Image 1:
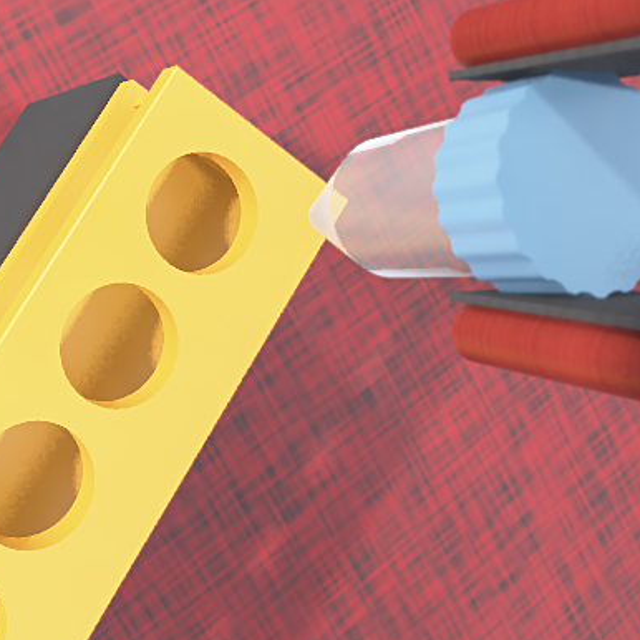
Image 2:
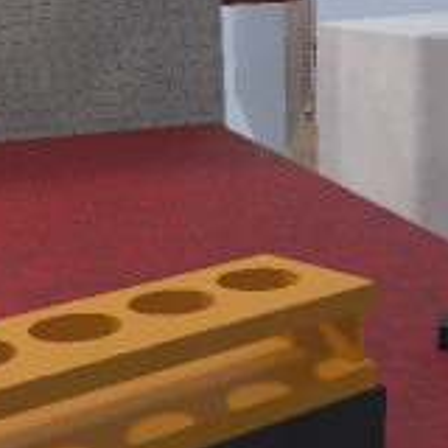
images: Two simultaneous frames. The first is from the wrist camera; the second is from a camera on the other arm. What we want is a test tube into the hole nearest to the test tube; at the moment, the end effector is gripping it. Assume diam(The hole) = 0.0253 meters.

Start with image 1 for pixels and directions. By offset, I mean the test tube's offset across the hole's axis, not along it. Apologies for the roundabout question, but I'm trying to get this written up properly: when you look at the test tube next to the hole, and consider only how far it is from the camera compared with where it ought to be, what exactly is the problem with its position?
It's too far from the camera

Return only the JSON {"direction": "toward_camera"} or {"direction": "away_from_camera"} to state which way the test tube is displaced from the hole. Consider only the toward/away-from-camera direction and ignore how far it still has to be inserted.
{"direction": "away_from_camera"}

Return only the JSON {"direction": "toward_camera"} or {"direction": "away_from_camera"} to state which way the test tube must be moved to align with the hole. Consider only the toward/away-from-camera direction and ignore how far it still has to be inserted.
{"direction": "toward_camera"}

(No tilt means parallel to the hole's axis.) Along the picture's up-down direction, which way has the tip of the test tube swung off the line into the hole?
Downward

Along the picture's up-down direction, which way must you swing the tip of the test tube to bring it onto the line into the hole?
Upward

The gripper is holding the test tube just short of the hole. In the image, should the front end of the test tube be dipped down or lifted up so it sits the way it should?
up
